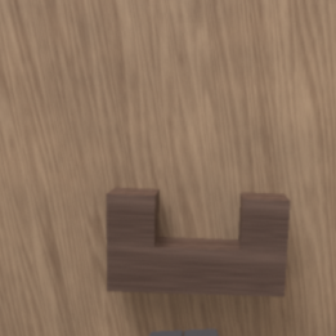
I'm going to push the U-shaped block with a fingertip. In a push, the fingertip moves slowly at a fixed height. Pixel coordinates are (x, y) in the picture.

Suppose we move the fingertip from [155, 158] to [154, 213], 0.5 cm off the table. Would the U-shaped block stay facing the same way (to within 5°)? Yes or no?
No

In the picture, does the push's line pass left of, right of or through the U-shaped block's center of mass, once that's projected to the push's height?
Left of it

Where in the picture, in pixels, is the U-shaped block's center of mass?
[197, 248]

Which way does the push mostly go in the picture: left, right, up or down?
down
